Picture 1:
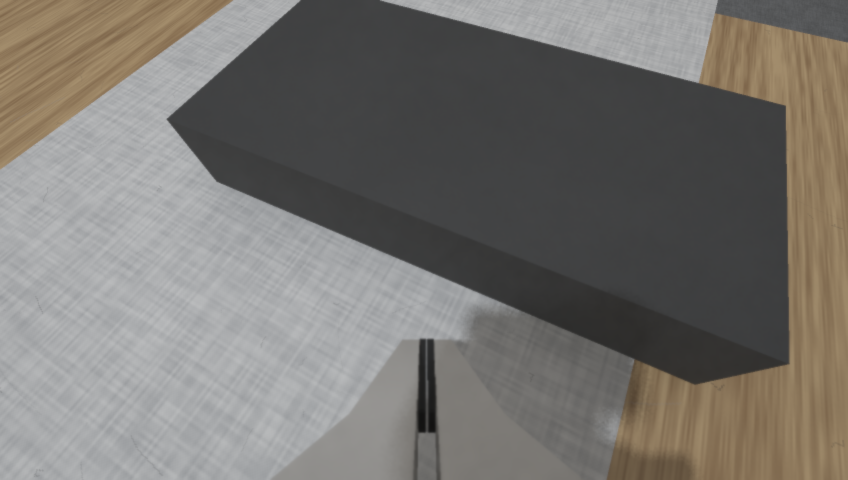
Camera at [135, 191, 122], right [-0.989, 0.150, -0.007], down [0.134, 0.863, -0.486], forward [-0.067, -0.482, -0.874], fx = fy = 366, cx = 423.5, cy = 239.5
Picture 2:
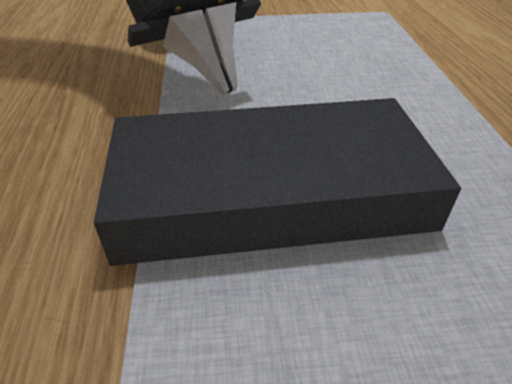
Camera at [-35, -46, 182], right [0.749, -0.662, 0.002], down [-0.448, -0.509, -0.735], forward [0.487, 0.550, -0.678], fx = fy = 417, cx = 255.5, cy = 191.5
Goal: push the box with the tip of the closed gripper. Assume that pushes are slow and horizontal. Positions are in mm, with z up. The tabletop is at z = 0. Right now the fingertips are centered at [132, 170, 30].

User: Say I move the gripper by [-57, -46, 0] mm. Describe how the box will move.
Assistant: It slides, and turns counterclockwise by about 20° (seen from above).
